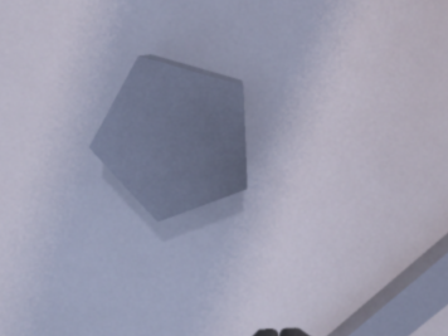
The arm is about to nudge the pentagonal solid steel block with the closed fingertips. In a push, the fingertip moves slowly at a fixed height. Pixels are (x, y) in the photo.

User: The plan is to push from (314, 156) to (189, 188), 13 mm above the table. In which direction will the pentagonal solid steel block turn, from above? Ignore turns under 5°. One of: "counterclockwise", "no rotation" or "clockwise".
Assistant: clockwise
